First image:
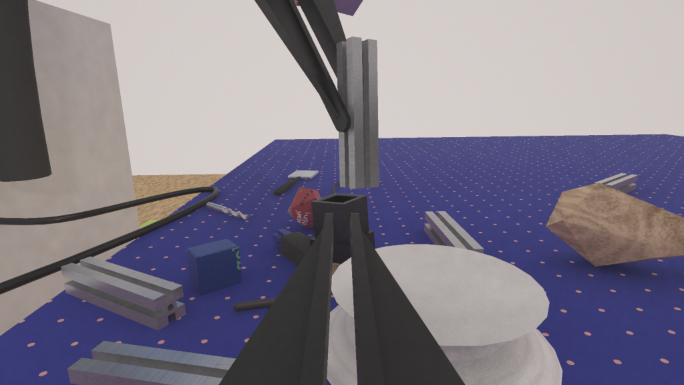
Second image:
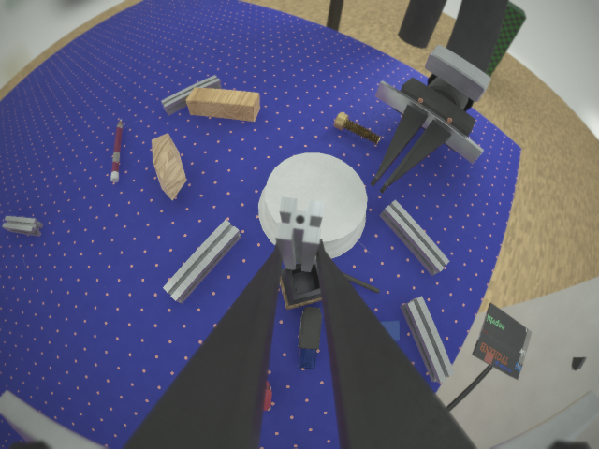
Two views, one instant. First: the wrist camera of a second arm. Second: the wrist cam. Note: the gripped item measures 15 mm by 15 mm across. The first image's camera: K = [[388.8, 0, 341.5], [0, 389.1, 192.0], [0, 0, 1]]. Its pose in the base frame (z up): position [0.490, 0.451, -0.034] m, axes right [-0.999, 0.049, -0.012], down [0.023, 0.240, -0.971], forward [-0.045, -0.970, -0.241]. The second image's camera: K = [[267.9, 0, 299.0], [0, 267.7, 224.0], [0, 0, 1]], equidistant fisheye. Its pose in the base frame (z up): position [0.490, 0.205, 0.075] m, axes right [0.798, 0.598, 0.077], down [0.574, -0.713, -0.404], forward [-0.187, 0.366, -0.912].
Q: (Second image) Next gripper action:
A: Tilt the gripped item's back end 5.6° right, pivoting on its tip. Turn it 22.7° counterclockwise, as seen from its back end. Shift the gripped item 4.9 mm right and 11.6 mm down in the image. Then slide it straight in.
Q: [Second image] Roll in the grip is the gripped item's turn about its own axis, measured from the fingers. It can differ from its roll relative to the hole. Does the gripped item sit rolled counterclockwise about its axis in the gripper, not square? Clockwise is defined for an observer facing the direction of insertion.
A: No
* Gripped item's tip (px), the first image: x=359, y=186
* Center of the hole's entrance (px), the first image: x=339, y=198
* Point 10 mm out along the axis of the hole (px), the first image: x=337, y=180
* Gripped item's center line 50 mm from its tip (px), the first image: x=357, y=90
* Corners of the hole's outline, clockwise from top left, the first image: x=319, y=200, x=336, y=194, x=358, y=196, x=342, y=202
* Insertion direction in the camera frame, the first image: [0.08, 0.98, 0.19]
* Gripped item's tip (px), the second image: x=299, y=258
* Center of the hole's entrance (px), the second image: x=306, y=279
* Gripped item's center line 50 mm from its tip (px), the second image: x=300, y=237
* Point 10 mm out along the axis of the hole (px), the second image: x=308, y=276
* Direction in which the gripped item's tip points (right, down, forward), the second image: [0.00, 0.30, 0.95]
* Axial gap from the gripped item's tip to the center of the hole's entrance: 6.7 mm
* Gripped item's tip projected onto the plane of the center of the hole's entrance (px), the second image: x=298, y=260
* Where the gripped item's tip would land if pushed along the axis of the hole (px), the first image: x=360, y=199
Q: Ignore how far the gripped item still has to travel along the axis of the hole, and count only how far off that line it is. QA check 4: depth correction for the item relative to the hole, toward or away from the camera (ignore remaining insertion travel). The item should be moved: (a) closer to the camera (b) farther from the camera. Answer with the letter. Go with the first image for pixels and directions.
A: b
